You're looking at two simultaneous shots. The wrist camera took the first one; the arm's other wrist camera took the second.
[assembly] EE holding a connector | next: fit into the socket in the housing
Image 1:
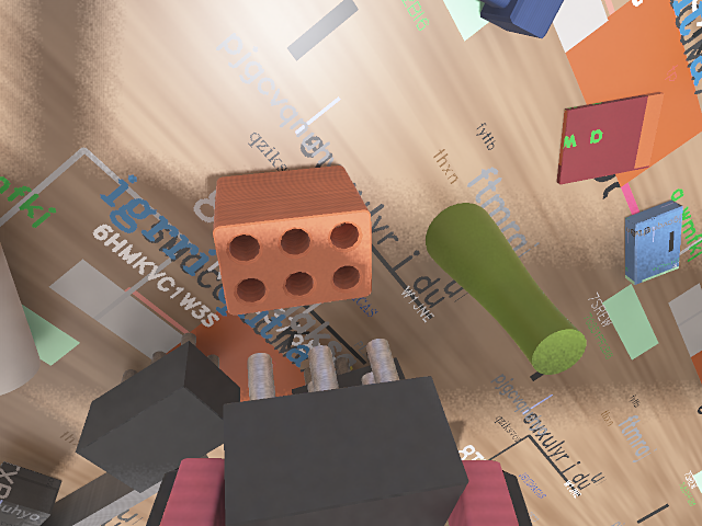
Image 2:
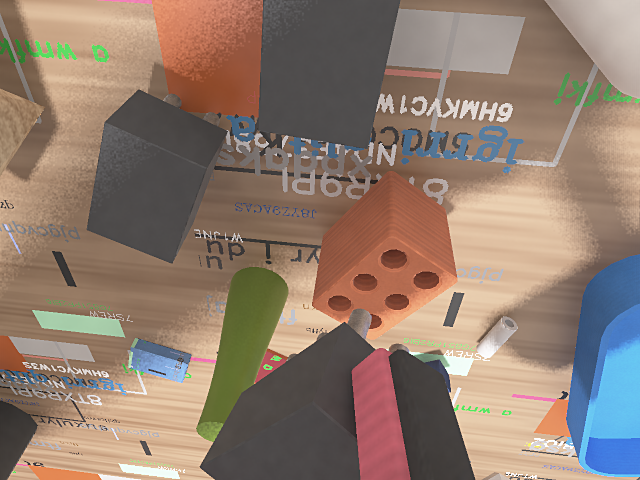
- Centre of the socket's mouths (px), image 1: x=297, y=264
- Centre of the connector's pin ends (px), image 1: x=318, y=369
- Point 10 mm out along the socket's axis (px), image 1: x=302, y=286
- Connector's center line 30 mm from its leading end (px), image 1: x=345, y=518
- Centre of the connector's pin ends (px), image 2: x=345, y=356
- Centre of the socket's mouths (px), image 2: x=381, y=294
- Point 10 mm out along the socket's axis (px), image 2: x=381, y=321
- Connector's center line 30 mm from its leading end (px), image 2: x=304, y=470
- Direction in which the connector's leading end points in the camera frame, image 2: [0.30, -0.49, 0.82]
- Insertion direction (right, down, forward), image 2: [0.11, -0.64, 0.76]
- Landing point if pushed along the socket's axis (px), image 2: x=351, y=278
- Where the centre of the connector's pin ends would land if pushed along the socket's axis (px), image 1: x=303, y=299
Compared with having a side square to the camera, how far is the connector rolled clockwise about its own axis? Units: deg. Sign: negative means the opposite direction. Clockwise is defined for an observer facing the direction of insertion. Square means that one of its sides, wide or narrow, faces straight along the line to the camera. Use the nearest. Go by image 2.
28
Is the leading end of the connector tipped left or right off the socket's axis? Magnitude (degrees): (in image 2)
Right, 11 deg
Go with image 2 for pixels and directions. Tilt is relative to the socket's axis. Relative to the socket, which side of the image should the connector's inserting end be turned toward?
Left
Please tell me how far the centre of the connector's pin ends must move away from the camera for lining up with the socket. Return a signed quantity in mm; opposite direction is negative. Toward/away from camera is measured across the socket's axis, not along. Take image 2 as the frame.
6
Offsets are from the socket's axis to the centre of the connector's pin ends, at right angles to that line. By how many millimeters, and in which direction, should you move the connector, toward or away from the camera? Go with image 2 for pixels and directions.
6 mm away from the camera
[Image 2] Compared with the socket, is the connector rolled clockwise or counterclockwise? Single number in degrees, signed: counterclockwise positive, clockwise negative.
-3
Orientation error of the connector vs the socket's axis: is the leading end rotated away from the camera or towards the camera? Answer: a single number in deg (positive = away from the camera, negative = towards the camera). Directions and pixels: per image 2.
9
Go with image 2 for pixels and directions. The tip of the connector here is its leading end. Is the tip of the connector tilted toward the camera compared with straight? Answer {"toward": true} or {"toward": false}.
{"toward": false}
